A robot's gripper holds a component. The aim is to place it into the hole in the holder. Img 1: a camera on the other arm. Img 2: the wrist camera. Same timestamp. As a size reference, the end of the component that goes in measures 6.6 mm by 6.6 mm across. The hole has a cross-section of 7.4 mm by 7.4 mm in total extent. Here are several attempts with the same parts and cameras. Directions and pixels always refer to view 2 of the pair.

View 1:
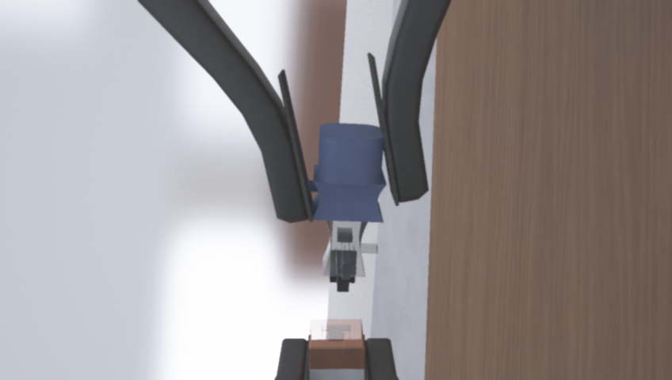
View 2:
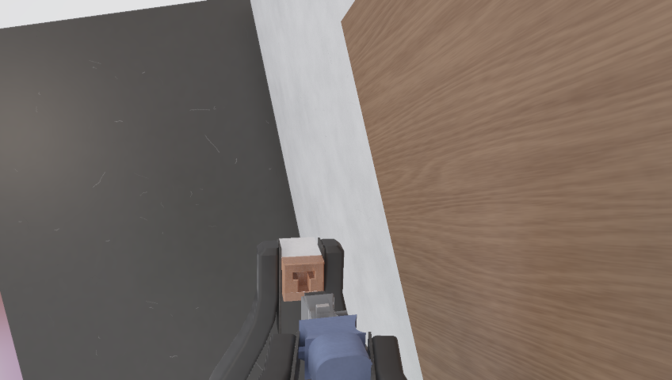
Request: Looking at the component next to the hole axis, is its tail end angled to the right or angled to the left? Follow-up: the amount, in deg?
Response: 1.9° right
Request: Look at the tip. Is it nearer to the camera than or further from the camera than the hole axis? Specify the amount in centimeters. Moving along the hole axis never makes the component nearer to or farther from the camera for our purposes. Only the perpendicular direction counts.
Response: 0.05 cm further
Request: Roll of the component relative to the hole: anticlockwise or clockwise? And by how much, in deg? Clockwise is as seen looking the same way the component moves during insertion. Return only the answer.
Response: 0.1° anticlockwise
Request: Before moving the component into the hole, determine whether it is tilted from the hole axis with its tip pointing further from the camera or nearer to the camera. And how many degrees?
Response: 3.3° nearer
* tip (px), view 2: (314, 300)
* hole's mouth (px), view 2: (304, 282)

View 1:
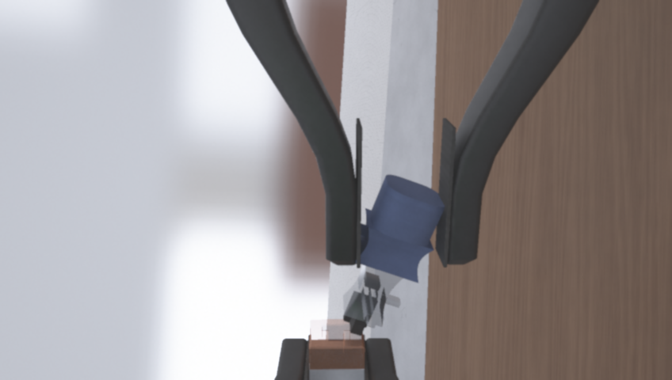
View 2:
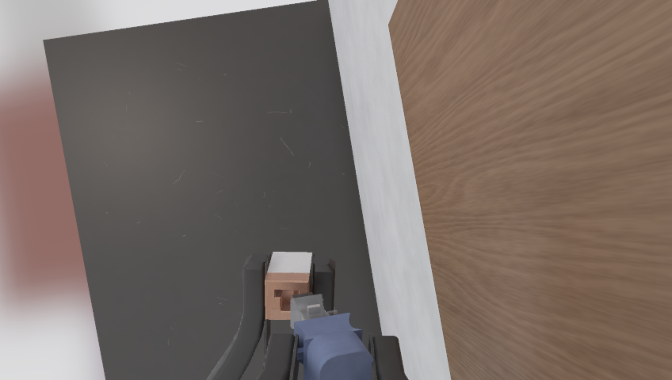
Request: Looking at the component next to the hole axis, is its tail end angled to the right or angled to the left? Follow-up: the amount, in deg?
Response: 20.3° right
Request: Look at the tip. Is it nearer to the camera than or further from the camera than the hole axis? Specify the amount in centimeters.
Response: 0.09 cm nearer
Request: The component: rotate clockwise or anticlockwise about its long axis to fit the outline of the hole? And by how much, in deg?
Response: 0.0°
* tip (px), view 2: (301, 302)
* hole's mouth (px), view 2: (286, 301)
